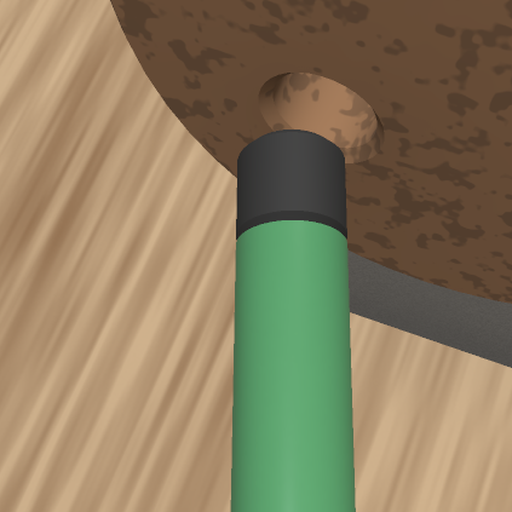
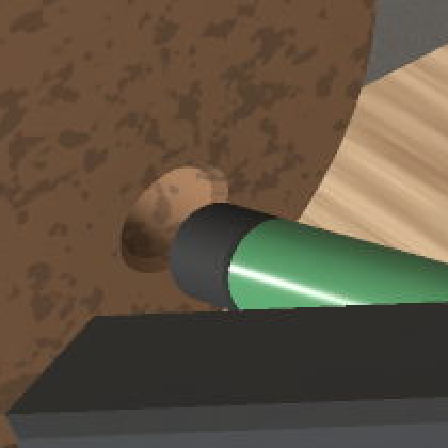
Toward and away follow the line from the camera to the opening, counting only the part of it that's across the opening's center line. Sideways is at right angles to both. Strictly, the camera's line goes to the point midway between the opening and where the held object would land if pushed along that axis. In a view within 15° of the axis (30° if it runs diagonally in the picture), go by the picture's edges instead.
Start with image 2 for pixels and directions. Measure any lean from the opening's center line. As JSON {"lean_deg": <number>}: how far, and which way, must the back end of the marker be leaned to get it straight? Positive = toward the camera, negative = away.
{"lean_deg": -18}
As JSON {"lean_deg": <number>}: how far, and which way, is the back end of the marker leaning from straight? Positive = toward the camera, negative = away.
{"lean_deg": 18}
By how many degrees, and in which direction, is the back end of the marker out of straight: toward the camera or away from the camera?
18°, toward the camera
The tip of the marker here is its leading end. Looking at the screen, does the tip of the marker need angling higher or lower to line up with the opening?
Higher
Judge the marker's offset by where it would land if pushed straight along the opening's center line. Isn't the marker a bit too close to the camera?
No
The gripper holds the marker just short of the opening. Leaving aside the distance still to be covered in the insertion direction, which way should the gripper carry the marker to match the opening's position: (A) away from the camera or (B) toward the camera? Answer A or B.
B
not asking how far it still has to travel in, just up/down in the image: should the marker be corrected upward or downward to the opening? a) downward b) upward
b
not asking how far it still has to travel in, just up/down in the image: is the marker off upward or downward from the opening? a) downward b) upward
a
